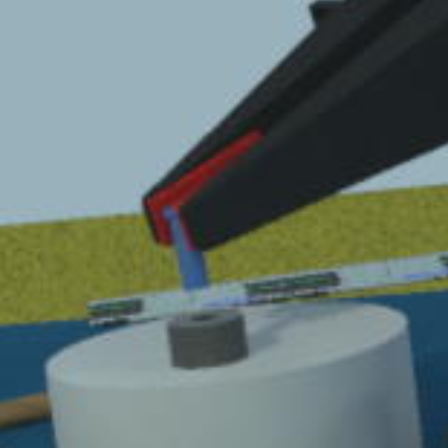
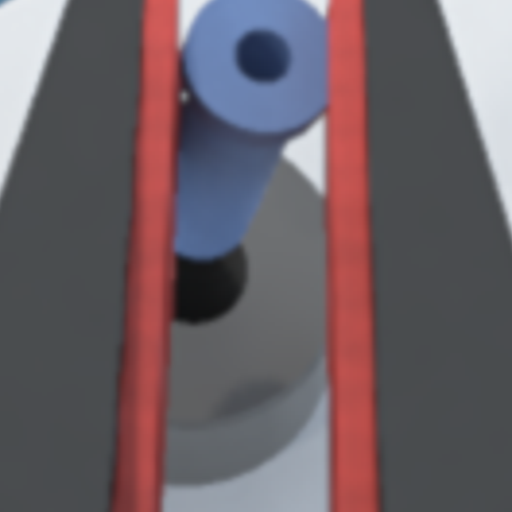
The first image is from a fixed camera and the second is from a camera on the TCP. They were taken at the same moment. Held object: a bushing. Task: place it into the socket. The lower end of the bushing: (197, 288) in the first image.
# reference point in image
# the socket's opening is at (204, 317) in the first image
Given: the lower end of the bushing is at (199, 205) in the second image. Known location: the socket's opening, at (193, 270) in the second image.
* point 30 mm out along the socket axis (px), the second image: (215, 53)

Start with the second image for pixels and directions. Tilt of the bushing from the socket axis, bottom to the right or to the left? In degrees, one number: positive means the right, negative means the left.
-7

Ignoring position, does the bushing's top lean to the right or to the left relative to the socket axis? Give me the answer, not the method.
right
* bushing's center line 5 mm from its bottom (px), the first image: (193, 268)
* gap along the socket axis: 8 mm
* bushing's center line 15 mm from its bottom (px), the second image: (244, 100)
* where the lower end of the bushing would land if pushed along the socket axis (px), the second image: (194, 255)

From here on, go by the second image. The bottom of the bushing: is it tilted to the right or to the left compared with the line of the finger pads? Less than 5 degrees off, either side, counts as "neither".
left
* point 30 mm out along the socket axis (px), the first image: (188, 198)

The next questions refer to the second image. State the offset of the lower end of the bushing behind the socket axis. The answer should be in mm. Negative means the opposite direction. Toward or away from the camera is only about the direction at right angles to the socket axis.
1

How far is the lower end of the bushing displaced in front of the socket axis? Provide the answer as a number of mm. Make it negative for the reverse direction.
-1
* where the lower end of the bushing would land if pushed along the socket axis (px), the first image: (201, 318)
